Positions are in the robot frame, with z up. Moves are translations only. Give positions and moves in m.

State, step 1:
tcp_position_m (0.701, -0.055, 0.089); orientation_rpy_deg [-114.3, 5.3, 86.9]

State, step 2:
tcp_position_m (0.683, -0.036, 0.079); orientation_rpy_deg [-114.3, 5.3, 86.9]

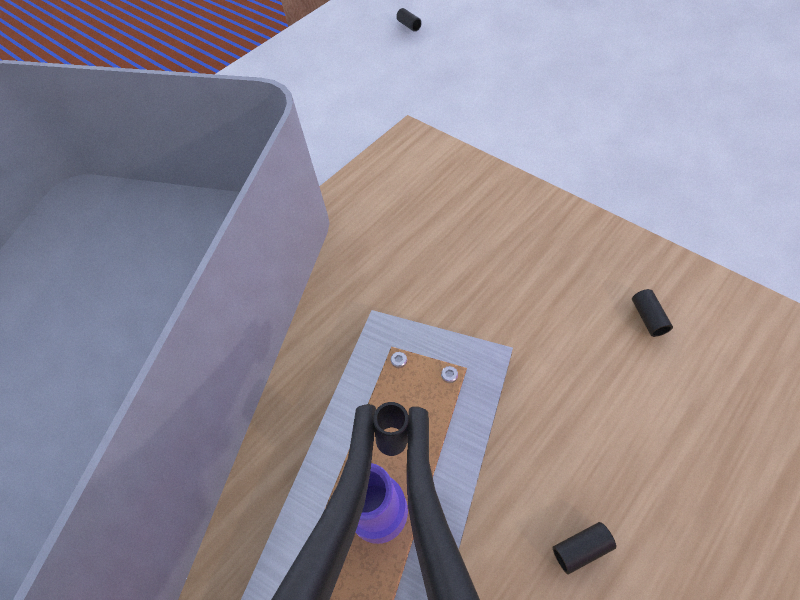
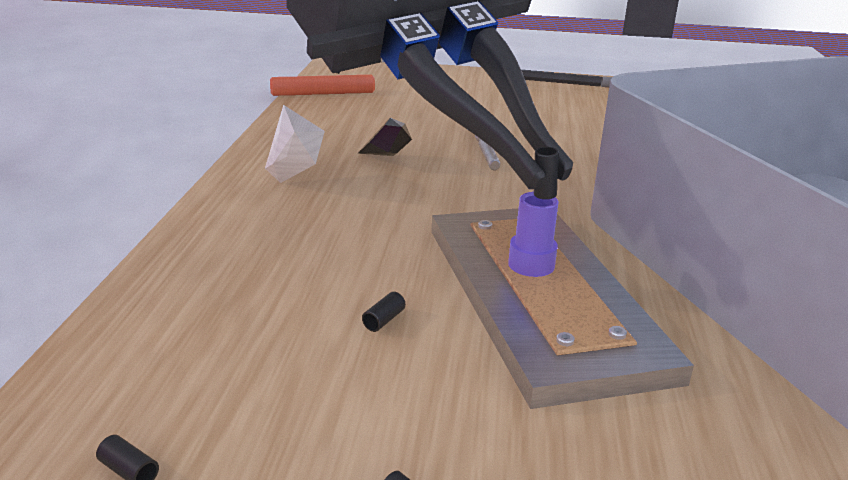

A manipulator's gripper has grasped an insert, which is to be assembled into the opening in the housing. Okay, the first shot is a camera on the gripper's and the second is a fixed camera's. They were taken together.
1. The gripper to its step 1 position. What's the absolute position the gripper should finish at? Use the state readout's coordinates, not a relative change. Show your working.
Now at (0.683, -0.036, 0.079)
Move by (0.018, -0.019, 0.010)
x: 0.683 + 0.018 = 0.701
y: -0.036 - 0.019 = -0.055
z: 0.079 + 0.010 = 0.089
=> (0.701, -0.055, 0.089)
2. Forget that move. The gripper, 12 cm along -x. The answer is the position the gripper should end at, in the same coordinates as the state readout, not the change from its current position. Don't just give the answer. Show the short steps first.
Now at (0.683, -0.036, 0.079)
Move by (-0.120, 0.000, 0.000)
x: 0.683 - 0.120 = 0.563
y: -0.036 + 0.000 = -0.036
z: 0.079 + 0.000 = 0.079
=> (0.563, -0.036, 0.079)
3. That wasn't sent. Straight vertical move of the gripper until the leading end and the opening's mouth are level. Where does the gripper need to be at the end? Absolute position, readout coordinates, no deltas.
(0.683, -0.036, 0.070)
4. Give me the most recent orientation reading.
[-114.3, 5.3, 86.9]
